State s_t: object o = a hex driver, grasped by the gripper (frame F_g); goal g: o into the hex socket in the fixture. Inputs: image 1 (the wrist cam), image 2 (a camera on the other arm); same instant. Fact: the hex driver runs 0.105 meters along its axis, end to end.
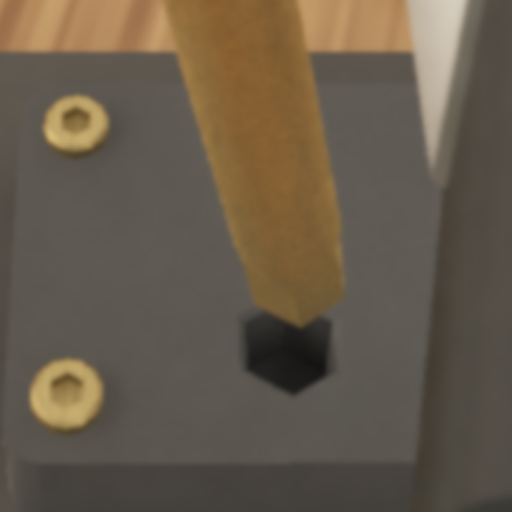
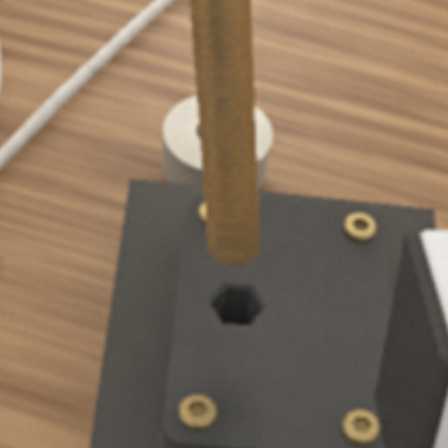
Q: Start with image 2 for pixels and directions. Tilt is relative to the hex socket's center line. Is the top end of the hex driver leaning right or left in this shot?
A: Left.
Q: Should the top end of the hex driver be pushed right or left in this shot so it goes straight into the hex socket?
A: Right.
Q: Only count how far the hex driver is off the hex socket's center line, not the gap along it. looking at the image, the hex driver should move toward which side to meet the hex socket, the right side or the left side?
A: the right side
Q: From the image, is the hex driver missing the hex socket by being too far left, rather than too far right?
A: Yes
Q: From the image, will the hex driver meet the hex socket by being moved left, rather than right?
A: No
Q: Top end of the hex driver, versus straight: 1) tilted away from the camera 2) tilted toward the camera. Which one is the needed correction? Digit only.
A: 2
